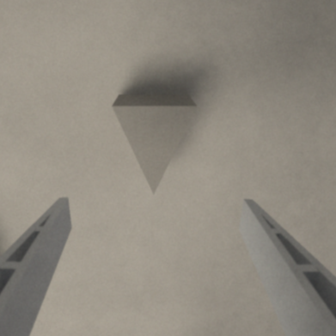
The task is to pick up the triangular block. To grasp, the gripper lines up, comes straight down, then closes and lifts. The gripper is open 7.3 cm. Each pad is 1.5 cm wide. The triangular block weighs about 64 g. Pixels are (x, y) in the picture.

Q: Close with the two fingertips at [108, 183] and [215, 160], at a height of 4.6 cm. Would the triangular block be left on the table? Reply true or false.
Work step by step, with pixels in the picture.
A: Way in: clear.
Between the pads: nothing. They close 0.3 cm short of it.
Answer: true
